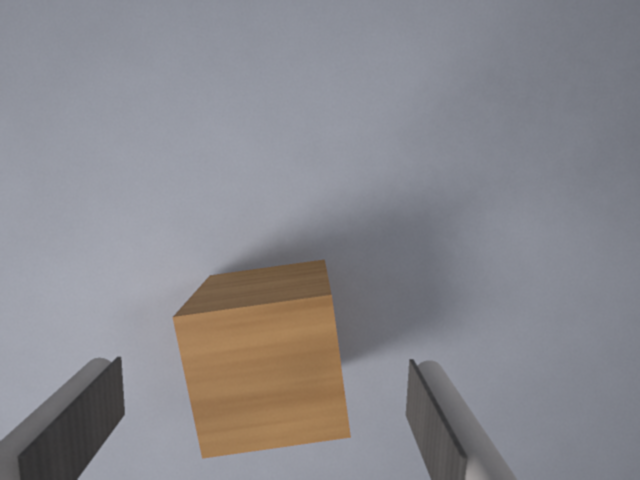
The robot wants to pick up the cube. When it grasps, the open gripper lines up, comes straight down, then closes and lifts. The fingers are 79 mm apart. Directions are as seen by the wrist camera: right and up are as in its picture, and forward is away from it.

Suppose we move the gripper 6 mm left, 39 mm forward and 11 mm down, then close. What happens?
The fingers miss it, and close on air.

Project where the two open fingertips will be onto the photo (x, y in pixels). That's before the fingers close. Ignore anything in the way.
(157, 379) and (368, 380)
